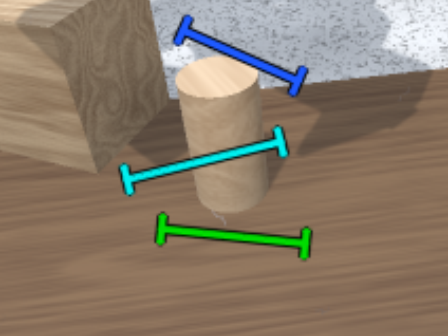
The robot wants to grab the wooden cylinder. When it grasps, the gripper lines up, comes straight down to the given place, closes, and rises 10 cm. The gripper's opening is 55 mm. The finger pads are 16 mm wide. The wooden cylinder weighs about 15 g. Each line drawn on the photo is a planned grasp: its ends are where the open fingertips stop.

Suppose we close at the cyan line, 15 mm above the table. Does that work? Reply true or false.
true
